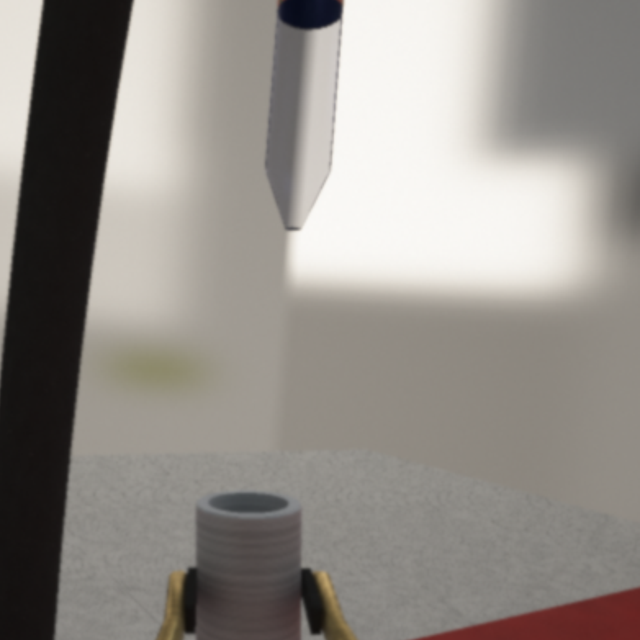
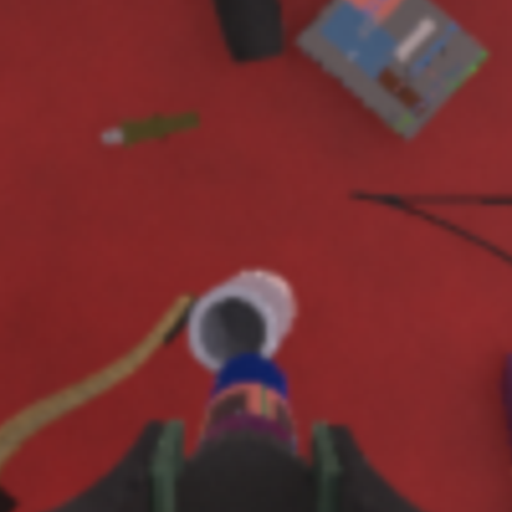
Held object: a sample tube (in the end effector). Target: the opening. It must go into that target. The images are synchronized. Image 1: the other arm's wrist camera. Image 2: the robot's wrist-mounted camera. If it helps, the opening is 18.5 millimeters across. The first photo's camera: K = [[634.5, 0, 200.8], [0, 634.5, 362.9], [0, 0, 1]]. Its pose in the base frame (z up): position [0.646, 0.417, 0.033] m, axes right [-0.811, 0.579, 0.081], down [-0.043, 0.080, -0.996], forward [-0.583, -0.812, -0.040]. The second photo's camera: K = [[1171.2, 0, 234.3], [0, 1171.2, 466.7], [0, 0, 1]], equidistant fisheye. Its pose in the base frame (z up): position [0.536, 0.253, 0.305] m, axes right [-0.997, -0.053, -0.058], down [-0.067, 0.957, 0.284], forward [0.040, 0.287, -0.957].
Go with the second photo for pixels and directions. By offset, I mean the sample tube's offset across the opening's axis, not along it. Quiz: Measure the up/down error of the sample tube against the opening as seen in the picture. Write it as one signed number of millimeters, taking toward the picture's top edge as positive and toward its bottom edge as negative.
-2.8 mm
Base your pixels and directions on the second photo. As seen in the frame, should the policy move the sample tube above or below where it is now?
Above
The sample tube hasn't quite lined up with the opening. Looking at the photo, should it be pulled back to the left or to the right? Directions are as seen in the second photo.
It should be pulled back to the left.
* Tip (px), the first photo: (293,229)
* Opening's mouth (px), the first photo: (248,502)
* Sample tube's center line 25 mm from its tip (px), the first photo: (301,123)
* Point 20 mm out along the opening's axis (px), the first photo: (248,415)
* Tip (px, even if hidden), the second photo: (250,379)
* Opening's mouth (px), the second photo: (232,331)
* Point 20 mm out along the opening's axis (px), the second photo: (222,340)
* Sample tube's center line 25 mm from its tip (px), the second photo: (249,400)
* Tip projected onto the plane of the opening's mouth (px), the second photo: (275,342)
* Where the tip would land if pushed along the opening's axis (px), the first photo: (292,496)
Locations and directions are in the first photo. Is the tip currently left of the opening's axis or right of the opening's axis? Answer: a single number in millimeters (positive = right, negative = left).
10.2
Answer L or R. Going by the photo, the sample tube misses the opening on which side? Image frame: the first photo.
R
